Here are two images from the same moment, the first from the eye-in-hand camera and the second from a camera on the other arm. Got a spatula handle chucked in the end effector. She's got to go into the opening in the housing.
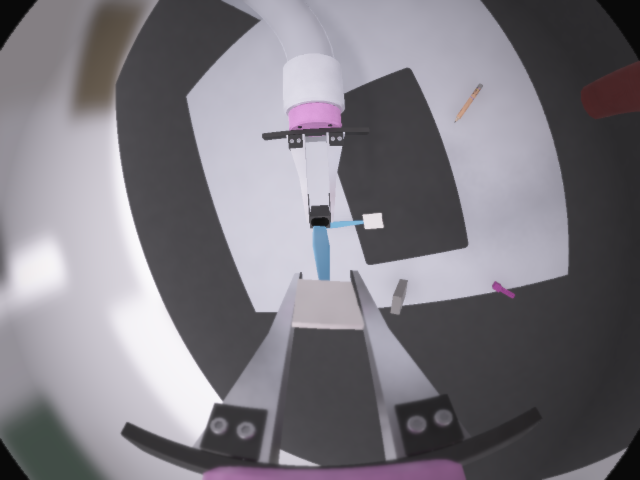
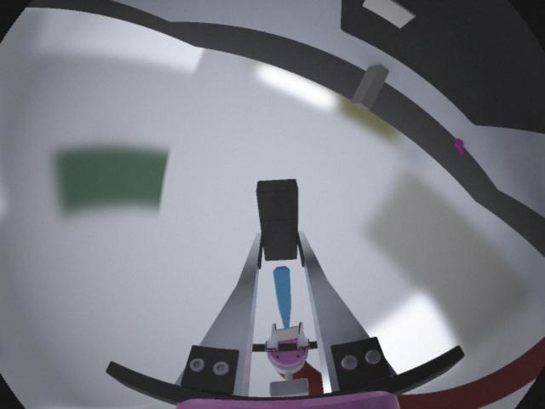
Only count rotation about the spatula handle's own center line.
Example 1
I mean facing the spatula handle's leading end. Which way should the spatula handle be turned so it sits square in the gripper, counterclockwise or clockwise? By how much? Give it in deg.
Clockwise, 7°
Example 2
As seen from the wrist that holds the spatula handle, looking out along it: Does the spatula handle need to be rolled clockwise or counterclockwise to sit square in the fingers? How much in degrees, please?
Counterclockwise, 7°
